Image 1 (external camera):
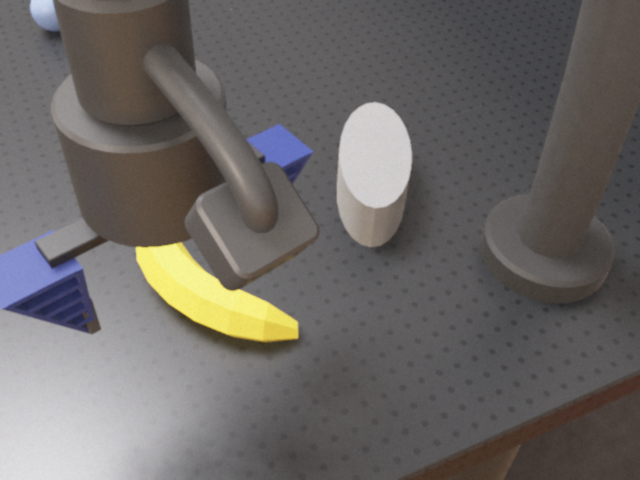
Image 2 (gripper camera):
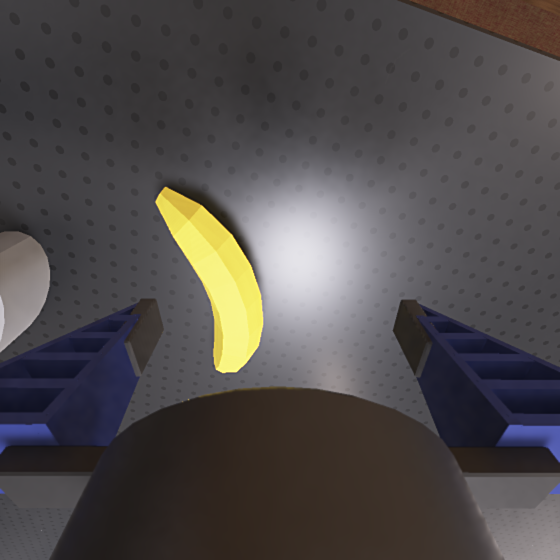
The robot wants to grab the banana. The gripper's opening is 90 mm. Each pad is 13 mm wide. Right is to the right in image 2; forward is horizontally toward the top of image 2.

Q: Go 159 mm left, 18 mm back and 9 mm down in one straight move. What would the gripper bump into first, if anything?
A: Nothing
